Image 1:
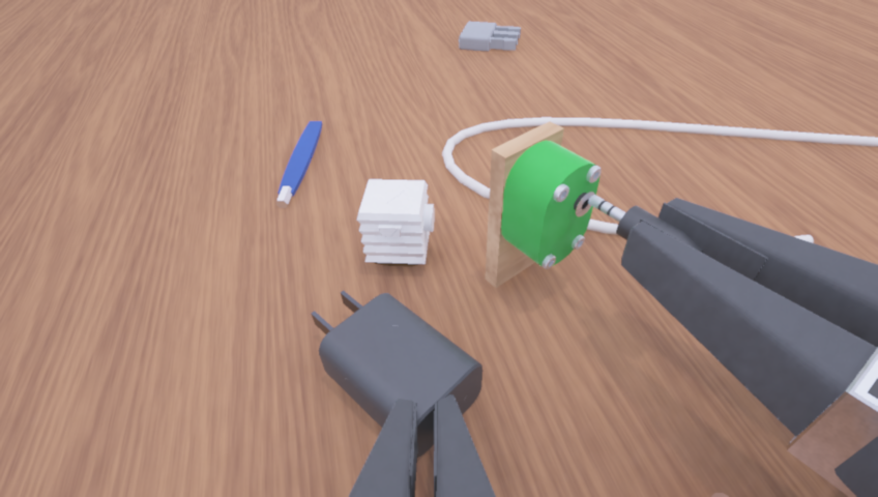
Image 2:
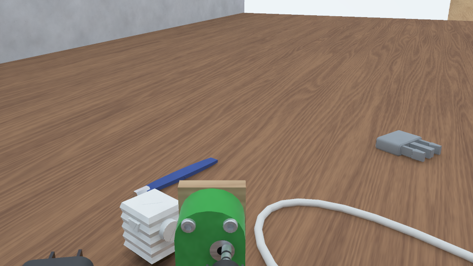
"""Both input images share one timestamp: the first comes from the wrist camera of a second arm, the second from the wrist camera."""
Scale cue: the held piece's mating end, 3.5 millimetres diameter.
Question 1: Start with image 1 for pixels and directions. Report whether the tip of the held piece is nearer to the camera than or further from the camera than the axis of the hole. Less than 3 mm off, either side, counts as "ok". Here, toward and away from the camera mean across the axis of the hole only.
ok
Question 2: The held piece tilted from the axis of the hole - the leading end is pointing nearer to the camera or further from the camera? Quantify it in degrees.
0.2° nearer
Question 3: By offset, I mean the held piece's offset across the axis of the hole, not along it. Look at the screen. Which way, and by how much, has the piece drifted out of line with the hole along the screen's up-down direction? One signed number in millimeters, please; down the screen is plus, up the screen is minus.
-2 mm
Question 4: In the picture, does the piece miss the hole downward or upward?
It misses upward in the picture.
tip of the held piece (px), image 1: (590, 198)
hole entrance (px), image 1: (585, 204)
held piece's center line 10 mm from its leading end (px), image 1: (616, 214)
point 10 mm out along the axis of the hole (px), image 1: (610, 219)
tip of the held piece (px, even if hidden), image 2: (226, 247)
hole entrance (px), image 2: (222, 250)
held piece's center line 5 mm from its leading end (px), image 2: (226, 255)
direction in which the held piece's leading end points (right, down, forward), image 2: [0.00, -0.35, 0.94]
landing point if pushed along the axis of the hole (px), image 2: (226, 246)
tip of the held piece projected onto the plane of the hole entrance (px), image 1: (589, 197)
